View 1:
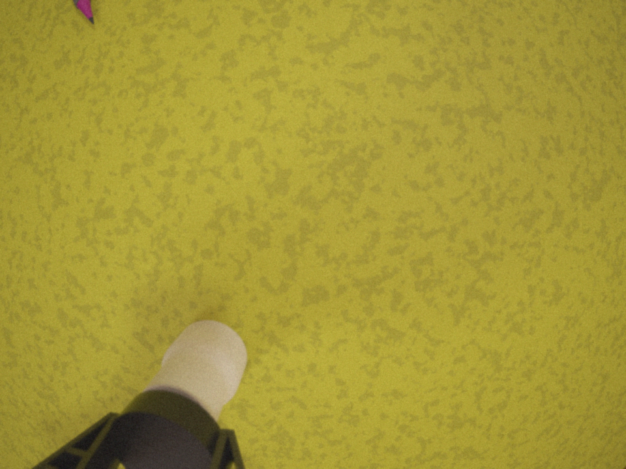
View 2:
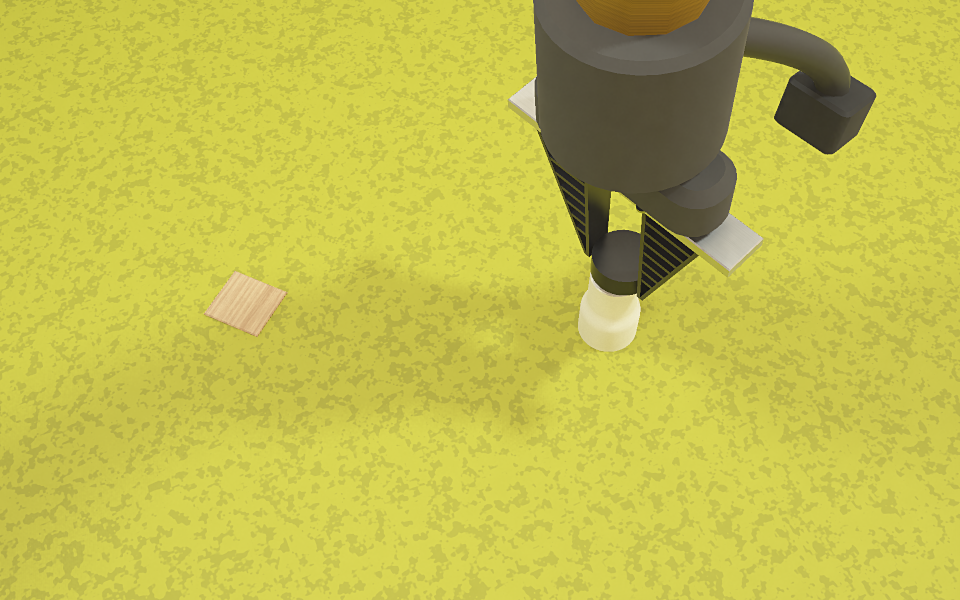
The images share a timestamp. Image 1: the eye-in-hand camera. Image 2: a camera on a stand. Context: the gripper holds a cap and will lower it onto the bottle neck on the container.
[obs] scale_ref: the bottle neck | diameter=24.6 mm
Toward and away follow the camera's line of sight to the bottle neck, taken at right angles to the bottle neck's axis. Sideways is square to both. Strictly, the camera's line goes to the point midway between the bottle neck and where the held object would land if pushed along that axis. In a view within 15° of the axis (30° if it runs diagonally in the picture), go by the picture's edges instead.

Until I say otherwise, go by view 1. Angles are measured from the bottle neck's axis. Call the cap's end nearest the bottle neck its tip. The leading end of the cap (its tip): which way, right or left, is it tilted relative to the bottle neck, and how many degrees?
Right, 2°

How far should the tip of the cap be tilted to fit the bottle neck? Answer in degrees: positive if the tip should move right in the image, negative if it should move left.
-2°

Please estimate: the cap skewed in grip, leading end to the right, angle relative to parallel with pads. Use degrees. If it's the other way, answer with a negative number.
2

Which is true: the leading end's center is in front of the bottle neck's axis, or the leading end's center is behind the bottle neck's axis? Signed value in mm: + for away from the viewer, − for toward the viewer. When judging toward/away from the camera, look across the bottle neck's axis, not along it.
-2

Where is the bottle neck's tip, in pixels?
(173, 419)

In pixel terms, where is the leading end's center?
(174, 433)

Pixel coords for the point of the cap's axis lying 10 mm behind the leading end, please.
(161, 455)

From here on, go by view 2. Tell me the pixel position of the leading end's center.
(622, 269)

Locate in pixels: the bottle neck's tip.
(616, 274)

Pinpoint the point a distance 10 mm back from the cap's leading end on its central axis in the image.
(624, 256)

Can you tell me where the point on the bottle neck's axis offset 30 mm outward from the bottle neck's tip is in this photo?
(623, 237)

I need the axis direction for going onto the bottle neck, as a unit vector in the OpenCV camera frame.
[0.01, 0.54, 0.84]

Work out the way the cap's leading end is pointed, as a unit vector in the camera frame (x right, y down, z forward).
[0.03, 0.56, 0.83]

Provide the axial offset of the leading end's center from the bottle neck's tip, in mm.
7

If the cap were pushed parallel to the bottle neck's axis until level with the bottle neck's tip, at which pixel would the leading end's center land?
(620, 277)

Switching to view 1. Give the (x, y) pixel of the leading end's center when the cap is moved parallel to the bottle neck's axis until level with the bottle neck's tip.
(181, 419)
